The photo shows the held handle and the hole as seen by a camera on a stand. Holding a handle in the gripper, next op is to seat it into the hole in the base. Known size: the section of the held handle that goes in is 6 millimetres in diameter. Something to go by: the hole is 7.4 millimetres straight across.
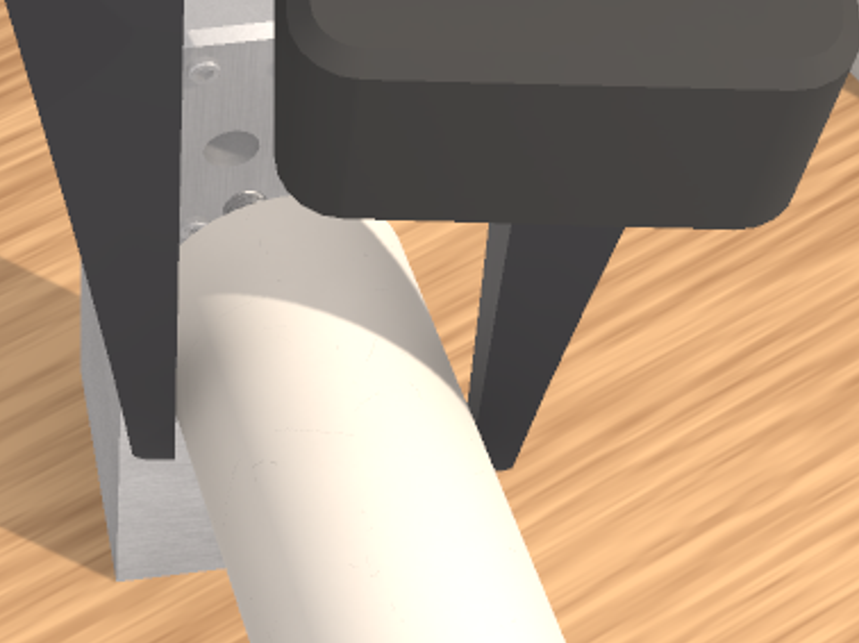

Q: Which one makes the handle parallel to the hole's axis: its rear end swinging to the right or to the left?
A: Left
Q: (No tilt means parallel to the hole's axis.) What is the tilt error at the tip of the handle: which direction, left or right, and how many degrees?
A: Left, 5°
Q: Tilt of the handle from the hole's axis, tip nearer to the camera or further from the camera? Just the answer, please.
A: Further
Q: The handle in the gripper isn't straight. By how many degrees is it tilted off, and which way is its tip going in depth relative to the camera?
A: 5°, tip away from the camera
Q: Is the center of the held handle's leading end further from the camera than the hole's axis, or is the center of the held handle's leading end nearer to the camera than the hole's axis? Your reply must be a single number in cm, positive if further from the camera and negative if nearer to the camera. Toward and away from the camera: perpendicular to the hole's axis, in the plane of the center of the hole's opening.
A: 0.3
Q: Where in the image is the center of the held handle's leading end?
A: [244, 205]
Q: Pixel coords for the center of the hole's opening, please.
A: [231, 149]
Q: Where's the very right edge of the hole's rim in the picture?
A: [259, 142]
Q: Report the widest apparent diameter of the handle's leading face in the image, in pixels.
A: 45
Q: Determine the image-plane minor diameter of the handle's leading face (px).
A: 29
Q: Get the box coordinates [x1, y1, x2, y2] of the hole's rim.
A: [203, 130, 259, 166]
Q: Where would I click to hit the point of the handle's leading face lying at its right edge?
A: [265, 198]
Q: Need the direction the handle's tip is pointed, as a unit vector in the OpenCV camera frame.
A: [-0.21, -0.63, 0.74]
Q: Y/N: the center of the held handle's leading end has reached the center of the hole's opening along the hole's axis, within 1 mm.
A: No
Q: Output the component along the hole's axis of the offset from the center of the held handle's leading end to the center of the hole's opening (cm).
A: 0.7
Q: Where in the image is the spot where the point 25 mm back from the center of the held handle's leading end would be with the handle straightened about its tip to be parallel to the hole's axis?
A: [282, 368]
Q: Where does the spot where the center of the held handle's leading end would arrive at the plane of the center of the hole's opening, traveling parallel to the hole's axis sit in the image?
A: [234, 162]
